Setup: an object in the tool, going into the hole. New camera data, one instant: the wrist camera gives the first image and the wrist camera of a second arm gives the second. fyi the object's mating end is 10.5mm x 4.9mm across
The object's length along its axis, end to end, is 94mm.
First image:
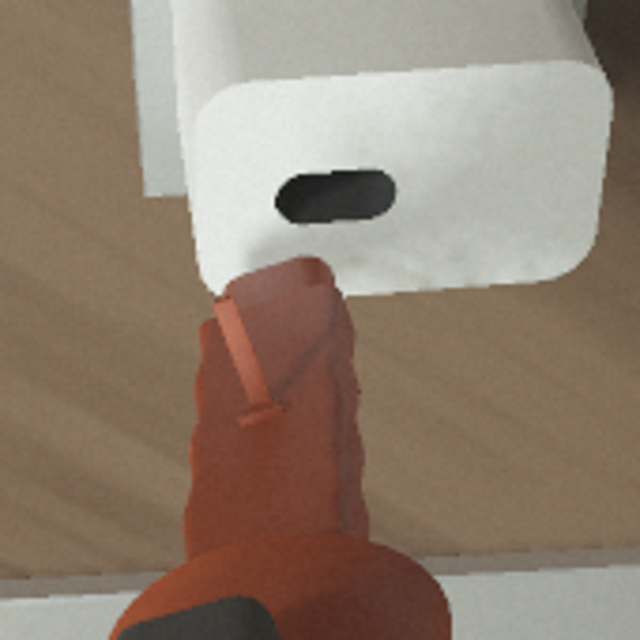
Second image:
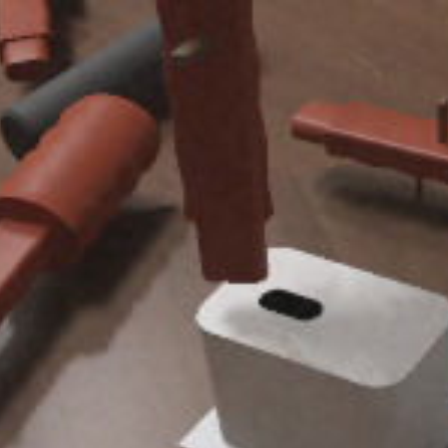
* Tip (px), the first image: [277, 288]
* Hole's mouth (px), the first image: [335, 196]
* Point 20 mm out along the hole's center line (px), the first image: [370, 337]
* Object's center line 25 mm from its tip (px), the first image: [277, 425]
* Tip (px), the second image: [235, 277]
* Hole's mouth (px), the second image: [291, 304]
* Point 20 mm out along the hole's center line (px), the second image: [275, 189]
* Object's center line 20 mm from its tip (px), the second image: [220, 140]
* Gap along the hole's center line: 6 mm
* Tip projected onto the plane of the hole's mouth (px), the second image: [241, 311]
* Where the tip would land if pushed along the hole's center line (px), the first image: [269, 246]
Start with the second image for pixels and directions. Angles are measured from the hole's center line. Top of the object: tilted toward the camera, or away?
Away
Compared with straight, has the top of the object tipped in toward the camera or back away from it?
It has tipped 14 degrees back away from the camera.
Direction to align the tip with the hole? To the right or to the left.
Right
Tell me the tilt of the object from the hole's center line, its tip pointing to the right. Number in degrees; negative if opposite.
-3
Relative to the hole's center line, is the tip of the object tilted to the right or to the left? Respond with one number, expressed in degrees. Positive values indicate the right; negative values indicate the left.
-3
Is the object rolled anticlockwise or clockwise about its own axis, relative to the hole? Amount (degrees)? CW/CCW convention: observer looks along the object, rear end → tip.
Anticlockwise, 17°
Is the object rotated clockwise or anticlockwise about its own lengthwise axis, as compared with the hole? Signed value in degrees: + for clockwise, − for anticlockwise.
-17
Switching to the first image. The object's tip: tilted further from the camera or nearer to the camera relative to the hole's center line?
Further
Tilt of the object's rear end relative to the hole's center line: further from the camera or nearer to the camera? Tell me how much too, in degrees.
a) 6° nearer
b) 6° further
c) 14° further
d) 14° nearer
d
